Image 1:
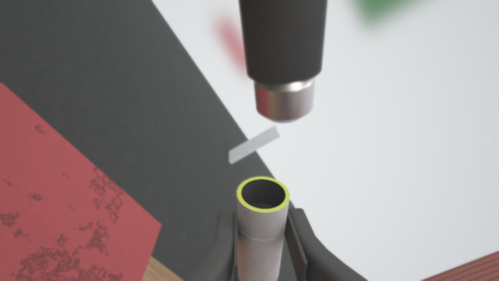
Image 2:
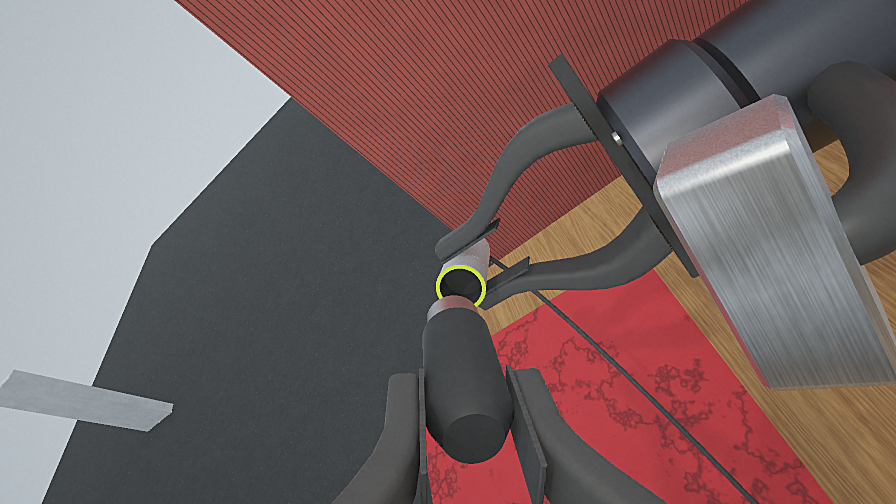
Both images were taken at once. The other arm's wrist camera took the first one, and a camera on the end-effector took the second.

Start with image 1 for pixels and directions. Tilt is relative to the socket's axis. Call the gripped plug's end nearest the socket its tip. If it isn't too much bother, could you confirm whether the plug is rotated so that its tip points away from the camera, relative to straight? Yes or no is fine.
Yes

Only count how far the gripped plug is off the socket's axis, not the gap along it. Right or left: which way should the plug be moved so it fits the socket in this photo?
left

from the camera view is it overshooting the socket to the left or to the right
to the right

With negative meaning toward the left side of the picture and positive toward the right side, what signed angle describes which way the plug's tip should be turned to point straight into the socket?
-6°

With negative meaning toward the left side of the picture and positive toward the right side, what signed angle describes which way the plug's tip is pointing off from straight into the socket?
+6°

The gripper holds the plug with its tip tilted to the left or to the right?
The tip is tilted to the right.

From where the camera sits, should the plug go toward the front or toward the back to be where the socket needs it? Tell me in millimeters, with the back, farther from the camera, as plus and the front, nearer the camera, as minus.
+3.7 mm

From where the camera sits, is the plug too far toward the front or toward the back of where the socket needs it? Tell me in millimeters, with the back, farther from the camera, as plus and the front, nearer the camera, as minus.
-3.7 mm

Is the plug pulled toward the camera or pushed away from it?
pulled
